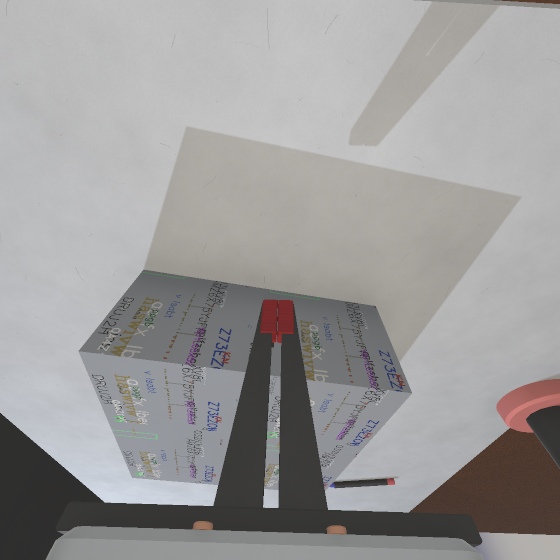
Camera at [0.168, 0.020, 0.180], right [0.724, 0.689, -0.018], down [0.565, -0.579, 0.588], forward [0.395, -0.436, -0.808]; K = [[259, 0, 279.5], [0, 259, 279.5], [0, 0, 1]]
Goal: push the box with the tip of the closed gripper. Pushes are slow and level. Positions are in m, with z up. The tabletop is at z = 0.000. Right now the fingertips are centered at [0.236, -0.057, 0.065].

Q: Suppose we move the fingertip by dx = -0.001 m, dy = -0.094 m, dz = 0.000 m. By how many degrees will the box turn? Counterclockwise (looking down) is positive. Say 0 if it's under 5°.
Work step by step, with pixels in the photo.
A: The push goes from [278, 304] to [190, 371].
In the photo, it goes mostly left.
The center of mass is at [245, 397]. Projected to the push's height, it's at [242, 420].
The push's line passes above the center of mass.
Pushing left, above the center of mass, turns it counterclockwise.
Answer: 15
